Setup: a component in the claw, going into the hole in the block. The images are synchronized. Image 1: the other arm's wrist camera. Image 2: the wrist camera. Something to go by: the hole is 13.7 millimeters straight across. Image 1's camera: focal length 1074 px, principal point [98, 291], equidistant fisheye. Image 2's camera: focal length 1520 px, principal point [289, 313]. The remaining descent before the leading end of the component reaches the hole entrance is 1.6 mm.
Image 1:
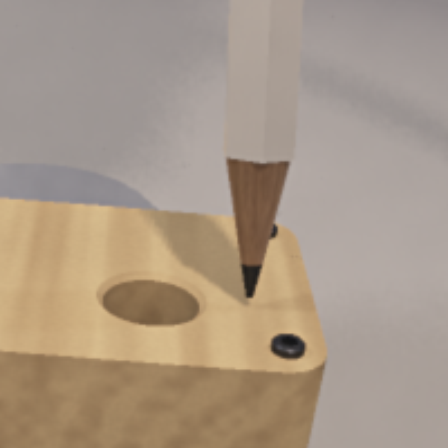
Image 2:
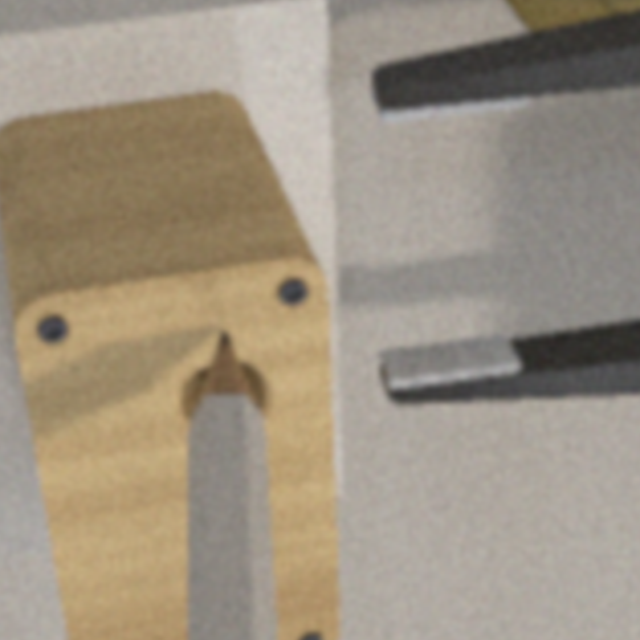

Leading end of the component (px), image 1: [249, 296]
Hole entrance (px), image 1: [151, 297]
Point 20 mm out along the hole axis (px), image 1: [165, 165]
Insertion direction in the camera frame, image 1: [-0.07, 0.87, 0.49]
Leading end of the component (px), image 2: [224, 332]
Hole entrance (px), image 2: [225, 400]
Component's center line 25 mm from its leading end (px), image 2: [227, 444]
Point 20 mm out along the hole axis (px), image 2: [250, 481]
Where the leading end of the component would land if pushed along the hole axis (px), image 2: [222, 326]
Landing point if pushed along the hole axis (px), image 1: [248, 307]
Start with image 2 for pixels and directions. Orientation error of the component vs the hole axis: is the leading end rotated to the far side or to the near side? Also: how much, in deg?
Near side, 1.2 deg
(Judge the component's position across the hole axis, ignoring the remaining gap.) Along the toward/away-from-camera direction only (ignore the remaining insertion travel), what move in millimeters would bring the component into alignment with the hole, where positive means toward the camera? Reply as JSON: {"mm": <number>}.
{"mm": -13.2}
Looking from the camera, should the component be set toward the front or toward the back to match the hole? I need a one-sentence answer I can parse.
It should be set toward the back.
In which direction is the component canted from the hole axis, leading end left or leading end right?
Right
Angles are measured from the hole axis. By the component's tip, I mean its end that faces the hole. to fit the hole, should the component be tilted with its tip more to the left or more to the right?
left
